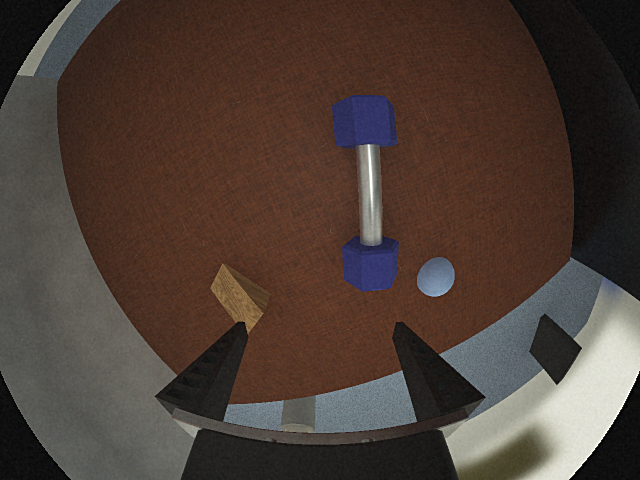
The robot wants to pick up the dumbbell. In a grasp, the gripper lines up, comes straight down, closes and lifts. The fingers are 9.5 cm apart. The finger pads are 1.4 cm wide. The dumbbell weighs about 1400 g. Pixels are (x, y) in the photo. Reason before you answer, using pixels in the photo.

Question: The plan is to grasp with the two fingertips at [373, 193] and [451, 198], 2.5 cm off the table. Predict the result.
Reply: Way in: a finger hits the dumbbell at [373, 202].
Answer: A finger hits the dumbbell on the way in.
